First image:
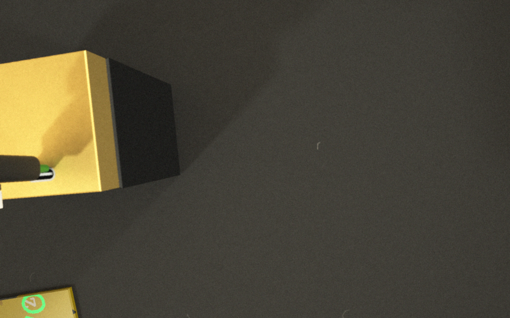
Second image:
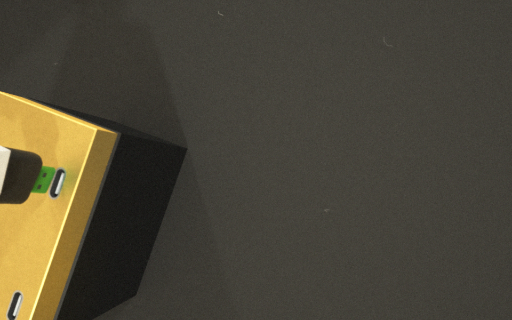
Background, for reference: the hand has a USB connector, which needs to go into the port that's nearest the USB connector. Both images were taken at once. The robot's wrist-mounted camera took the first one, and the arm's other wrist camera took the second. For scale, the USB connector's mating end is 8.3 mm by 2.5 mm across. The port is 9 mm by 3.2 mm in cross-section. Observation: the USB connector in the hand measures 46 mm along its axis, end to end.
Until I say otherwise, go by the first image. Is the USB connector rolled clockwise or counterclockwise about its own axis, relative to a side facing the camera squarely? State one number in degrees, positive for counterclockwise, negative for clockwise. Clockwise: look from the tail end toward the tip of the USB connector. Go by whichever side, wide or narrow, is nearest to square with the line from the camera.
2
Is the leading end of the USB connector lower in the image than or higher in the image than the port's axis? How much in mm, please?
higher, 1.8 mm
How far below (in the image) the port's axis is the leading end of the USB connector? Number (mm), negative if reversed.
-1.8
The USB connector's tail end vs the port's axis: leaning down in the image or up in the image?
up
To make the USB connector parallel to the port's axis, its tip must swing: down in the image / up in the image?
up
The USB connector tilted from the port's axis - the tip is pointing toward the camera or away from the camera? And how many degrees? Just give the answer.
away, 4°
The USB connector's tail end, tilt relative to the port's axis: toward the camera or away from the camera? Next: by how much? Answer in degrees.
toward, 4°
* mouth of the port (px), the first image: [40, 174]
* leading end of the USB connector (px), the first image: [36, 169]
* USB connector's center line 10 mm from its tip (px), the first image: [9, 169]
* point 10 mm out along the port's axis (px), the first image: [11, 177]
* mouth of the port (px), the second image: [57, 183]
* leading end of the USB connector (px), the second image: [48, 180]
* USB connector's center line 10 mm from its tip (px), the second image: [16, 176]
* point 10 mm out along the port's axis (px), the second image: [27, 183]
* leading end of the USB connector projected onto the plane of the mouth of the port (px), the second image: [53, 180]
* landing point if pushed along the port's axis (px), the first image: [40, 168]
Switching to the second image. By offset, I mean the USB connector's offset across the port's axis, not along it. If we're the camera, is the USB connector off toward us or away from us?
away from us
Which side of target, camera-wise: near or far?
Far.
